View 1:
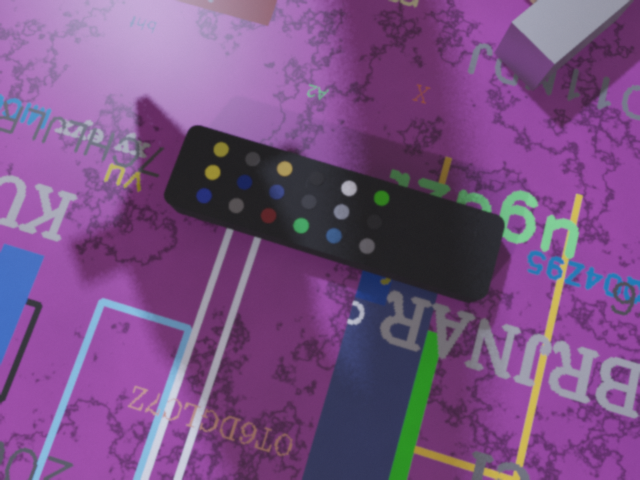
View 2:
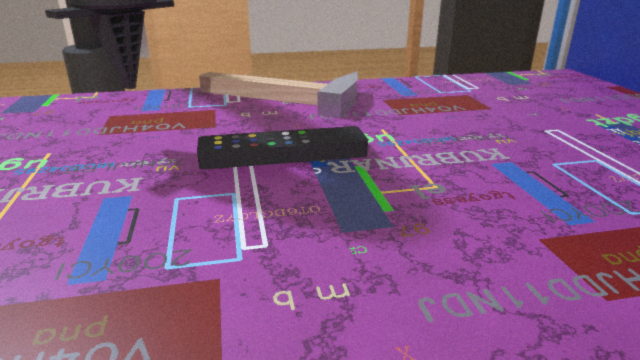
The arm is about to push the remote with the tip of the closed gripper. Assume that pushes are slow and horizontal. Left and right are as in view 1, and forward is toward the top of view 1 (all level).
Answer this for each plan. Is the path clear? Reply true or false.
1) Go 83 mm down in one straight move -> false
